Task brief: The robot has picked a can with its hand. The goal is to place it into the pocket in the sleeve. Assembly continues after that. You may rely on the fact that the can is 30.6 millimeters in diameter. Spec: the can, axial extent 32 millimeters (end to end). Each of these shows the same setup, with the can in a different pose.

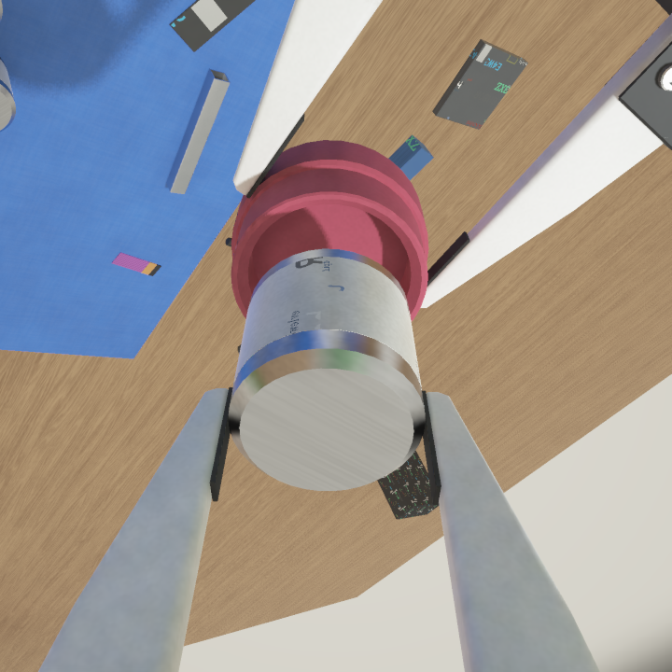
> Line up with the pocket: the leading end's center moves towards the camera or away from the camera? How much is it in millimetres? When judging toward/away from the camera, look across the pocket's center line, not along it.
0.0 mm
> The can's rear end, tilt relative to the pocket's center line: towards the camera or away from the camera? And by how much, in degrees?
0°
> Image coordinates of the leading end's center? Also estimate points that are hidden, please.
[328, 313]

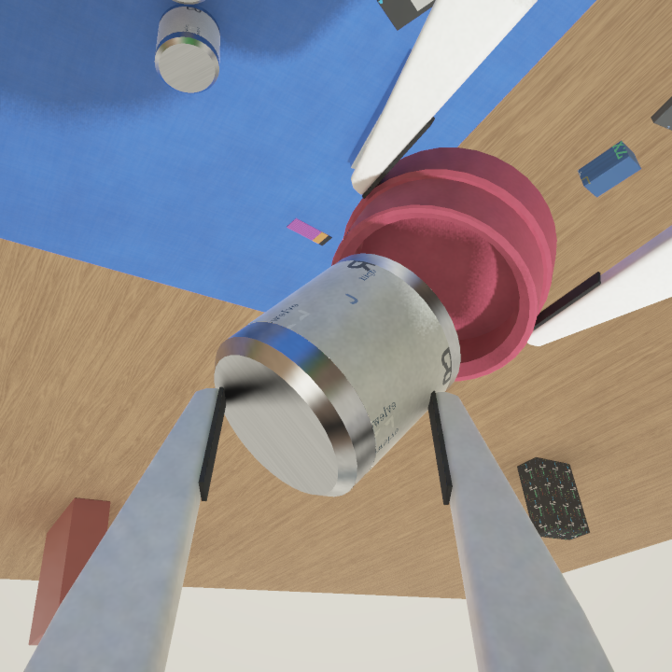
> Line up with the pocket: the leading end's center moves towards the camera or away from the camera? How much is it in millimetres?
1.2 mm towards
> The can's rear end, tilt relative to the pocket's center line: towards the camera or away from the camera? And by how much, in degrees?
7° away
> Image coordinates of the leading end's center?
[394, 323]

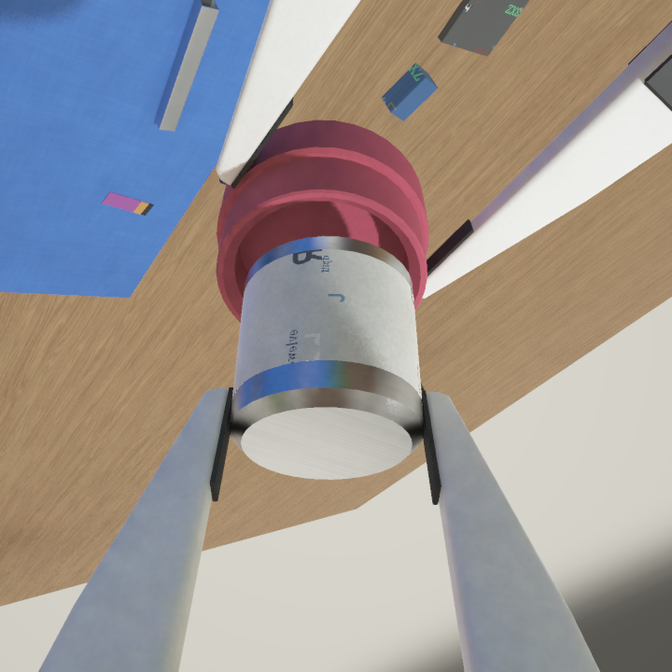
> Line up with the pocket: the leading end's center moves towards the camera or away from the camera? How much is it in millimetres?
2.9 mm away
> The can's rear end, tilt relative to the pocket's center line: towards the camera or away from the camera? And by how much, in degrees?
11° away
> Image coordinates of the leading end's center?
[328, 285]

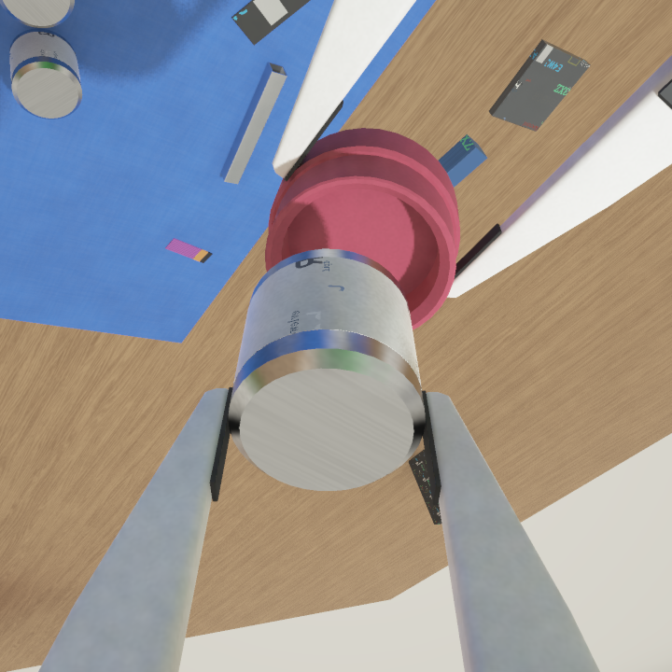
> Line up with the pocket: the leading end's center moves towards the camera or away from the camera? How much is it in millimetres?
1.4 mm towards
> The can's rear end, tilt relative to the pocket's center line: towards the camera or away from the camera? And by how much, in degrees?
1° towards
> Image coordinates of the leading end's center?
[328, 313]

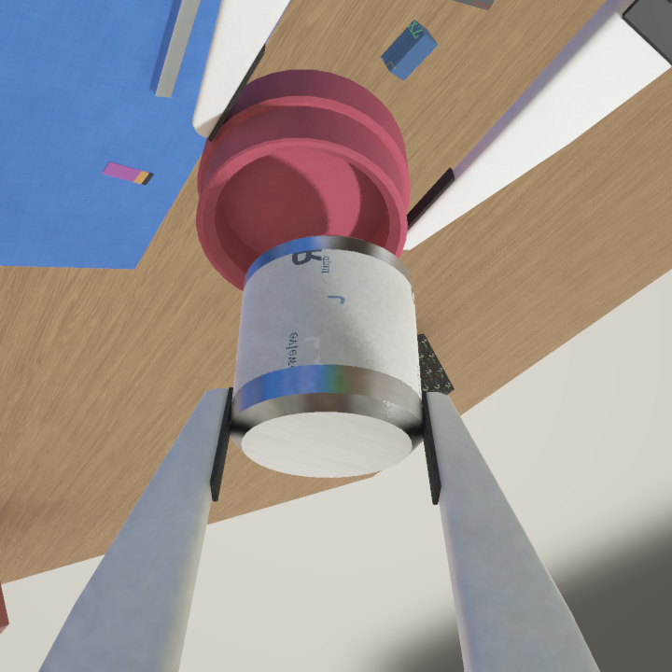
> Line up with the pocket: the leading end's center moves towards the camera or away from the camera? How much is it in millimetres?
2.1 mm towards
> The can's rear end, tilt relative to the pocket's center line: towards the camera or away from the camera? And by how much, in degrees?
11° away
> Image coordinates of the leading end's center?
[328, 282]

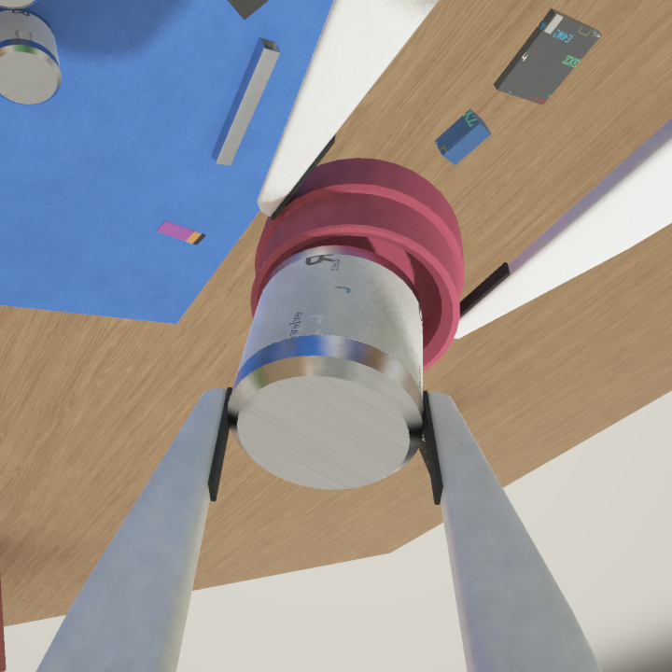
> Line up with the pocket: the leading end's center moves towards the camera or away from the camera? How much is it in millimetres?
2.0 mm away
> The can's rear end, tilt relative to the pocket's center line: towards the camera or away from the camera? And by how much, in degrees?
0°
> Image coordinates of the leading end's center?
[341, 307]

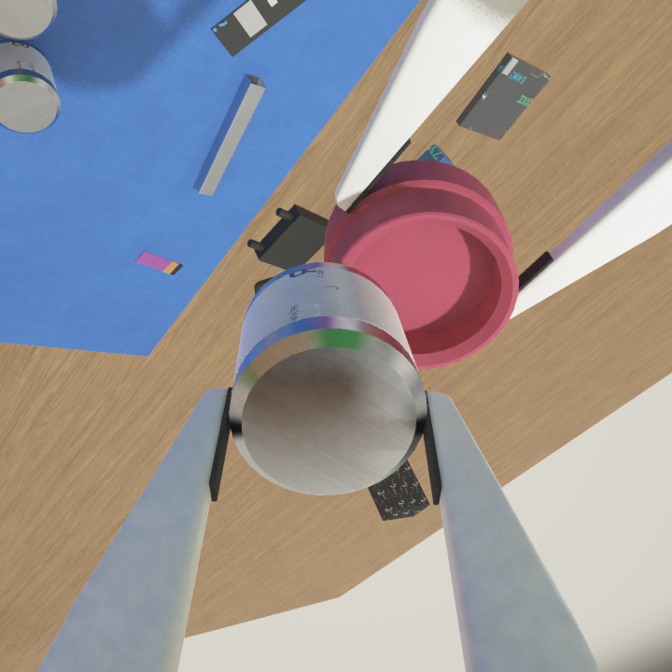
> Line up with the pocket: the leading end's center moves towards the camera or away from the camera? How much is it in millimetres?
3.4 mm away
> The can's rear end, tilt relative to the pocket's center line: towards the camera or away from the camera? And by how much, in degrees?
11° towards
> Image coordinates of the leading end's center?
[320, 332]

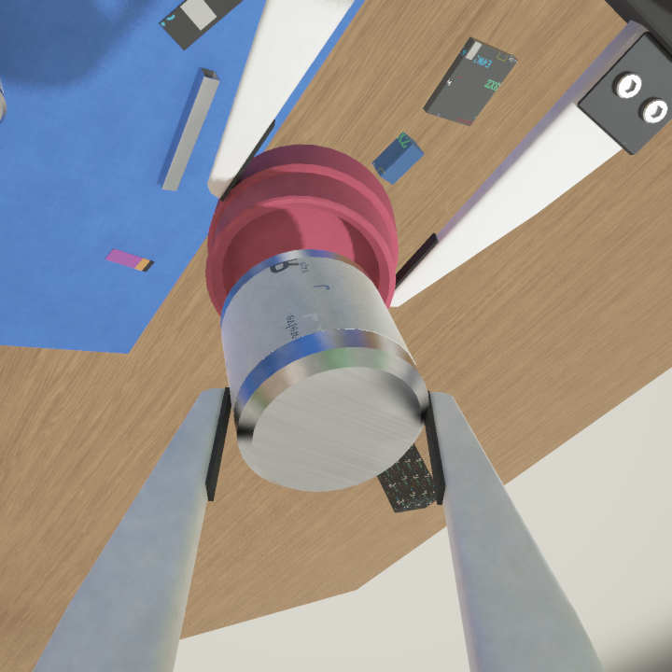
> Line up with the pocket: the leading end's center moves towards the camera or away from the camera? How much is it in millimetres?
2.9 mm away
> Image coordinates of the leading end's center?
[299, 314]
